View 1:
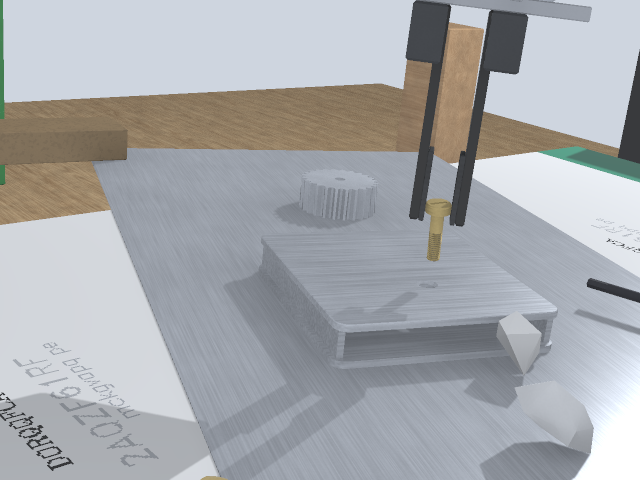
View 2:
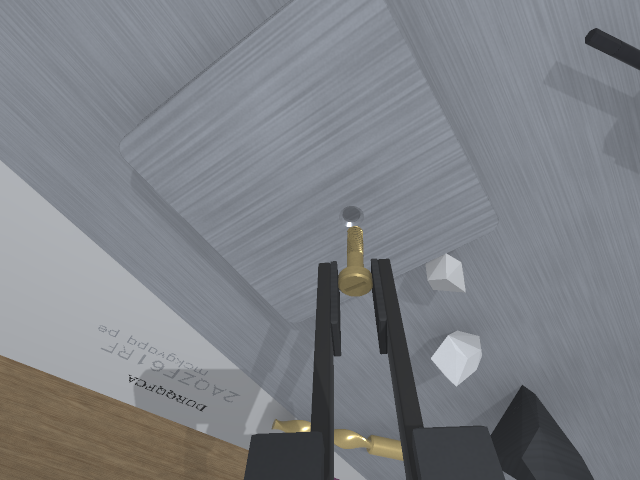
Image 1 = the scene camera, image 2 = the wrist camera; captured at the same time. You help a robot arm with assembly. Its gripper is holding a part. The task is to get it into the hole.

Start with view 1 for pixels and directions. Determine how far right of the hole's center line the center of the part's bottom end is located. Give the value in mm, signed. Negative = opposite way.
1.1

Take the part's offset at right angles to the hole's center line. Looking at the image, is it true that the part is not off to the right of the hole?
No

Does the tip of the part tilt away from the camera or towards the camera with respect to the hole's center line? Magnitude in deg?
away, 8°

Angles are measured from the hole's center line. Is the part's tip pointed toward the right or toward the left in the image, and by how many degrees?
Toward the right, 2°
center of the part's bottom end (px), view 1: (433, 258)
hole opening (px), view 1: (427, 283)
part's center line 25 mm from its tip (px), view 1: (438, 207)
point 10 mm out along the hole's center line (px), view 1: (429, 263)
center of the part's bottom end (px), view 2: (355, 231)
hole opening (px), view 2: (351, 216)
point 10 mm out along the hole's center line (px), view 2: (352, 230)
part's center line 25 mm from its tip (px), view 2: (355, 281)
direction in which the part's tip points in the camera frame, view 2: [0.06, -0.69, 0.72]
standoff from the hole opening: 12.1 mm
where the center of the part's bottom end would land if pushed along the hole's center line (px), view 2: (354, 214)
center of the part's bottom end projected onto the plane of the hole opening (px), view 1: (429, 283)

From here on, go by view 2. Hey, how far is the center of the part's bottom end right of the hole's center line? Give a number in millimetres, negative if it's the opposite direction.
1.1

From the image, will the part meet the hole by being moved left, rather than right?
Yes

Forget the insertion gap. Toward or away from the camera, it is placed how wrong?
Too much toward the camera

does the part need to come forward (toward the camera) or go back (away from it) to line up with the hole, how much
back, 1.0 mm
